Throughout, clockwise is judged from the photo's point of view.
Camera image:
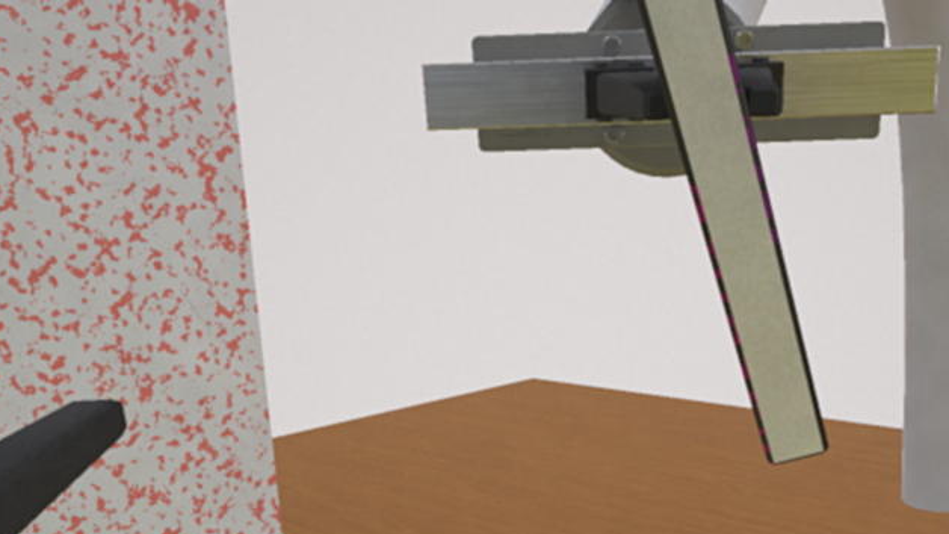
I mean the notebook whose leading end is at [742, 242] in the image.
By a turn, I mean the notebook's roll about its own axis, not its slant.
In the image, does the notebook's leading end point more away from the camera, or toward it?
toward
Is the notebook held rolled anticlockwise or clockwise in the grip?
anticlockwise
